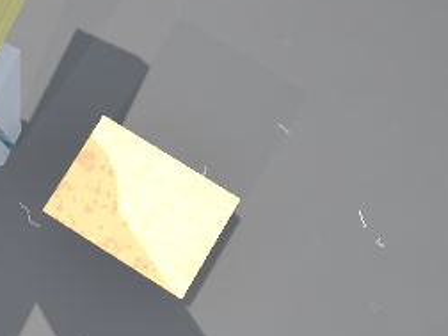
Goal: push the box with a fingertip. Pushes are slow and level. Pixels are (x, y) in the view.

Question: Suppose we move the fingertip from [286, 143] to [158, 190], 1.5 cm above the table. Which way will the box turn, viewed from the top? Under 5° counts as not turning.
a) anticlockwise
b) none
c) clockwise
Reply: b
